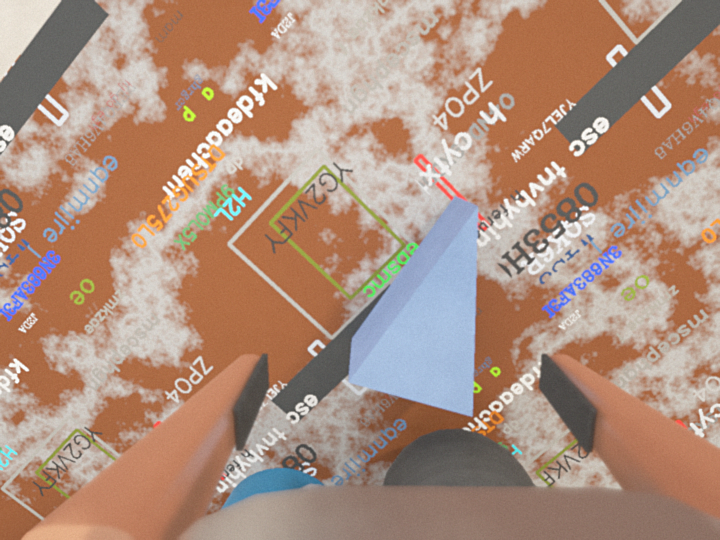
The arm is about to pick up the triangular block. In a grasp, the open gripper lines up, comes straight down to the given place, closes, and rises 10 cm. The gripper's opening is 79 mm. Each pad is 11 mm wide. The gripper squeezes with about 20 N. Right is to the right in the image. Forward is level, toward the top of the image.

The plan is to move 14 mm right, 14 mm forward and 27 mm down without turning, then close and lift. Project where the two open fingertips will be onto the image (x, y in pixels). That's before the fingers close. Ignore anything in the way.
[323, 298] and [557, 298]

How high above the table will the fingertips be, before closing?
53 mm

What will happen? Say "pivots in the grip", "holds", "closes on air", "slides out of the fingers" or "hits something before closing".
closes on air

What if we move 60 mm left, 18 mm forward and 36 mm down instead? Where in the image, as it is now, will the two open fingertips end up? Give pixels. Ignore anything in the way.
[119, 278] and [339, 278]
